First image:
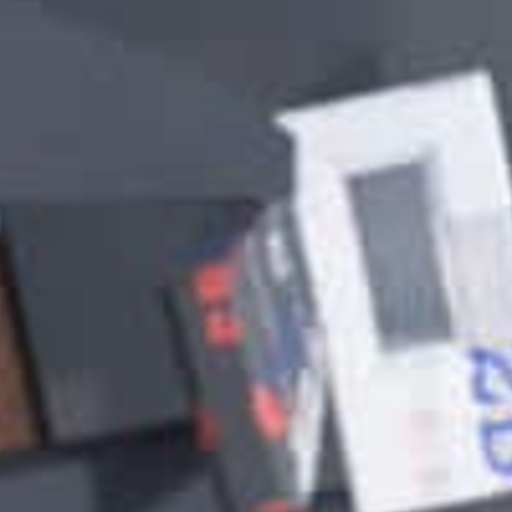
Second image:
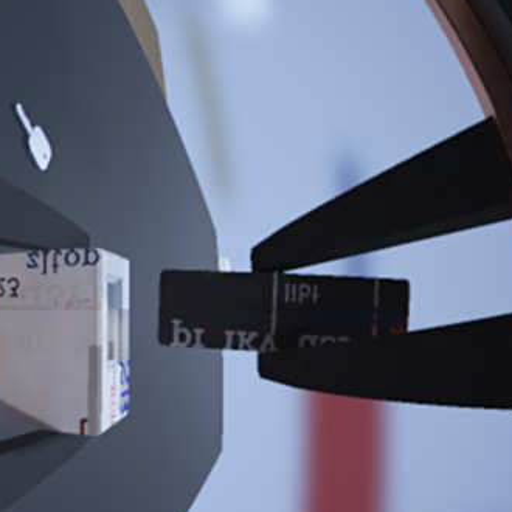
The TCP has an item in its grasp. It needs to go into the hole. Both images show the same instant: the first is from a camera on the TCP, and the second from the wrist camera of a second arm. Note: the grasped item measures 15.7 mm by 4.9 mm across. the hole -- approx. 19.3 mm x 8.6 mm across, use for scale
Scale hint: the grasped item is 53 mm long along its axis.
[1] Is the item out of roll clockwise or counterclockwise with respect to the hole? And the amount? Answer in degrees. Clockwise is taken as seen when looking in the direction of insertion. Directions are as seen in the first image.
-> 2.5° counterclockwise
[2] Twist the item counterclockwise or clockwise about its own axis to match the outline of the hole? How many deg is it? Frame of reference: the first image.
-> 2.5° clockwise
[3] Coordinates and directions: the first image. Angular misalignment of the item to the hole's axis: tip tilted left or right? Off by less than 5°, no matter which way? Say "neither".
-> neither
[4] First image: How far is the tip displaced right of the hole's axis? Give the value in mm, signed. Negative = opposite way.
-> -10.9
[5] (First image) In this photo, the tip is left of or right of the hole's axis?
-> left
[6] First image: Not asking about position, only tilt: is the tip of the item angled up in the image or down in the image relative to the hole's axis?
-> up
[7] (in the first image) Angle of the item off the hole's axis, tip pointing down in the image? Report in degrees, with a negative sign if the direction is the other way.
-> -2.7
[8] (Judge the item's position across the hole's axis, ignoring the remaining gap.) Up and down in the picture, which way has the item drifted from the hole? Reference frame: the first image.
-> Up
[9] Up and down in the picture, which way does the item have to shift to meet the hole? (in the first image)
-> Down
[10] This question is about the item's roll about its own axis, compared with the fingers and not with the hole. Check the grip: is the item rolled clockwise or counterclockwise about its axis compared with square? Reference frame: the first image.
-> counterclockwise
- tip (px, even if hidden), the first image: (283, 261)
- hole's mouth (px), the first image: (399, 260)
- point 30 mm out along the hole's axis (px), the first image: (403, 299)
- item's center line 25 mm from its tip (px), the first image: (264, 310)
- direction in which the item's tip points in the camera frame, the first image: [0.11, -0.11, 0.99]
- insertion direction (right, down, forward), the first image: [0.12, -0.07, 0.99]
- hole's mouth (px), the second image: (115, 322)
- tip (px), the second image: (160, 306)
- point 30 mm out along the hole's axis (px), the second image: (239, 322)
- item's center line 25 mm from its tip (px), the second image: (278, 312)
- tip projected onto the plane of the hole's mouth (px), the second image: (100, 306)
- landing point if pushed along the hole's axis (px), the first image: (292, 247)
